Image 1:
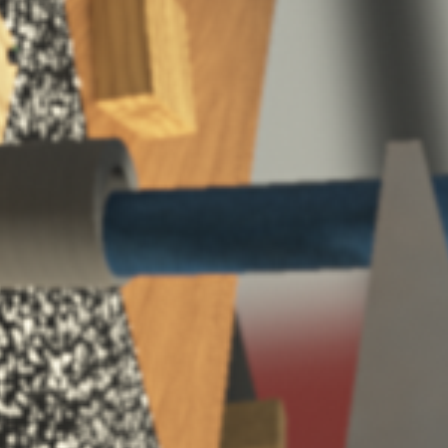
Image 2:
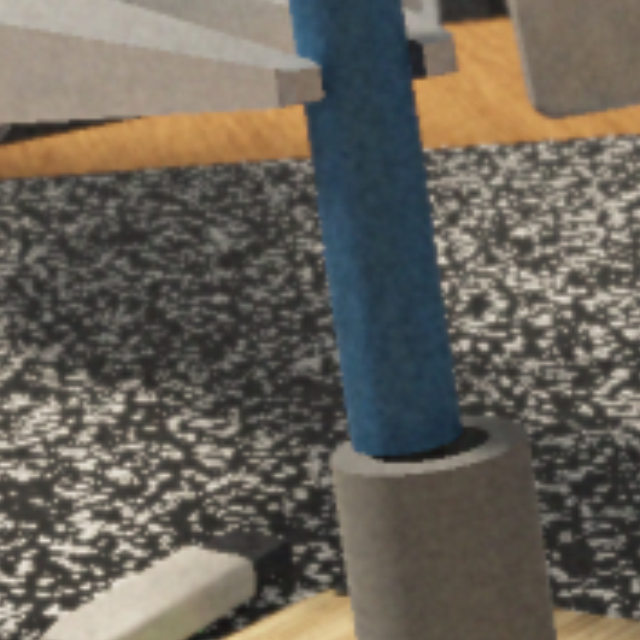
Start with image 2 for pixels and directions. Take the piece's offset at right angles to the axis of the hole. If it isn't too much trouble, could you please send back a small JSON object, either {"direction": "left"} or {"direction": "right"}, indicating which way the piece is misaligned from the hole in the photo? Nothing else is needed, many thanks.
{"direction": "left"}
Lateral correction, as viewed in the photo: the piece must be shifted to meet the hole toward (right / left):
Right
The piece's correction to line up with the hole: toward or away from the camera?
Toward
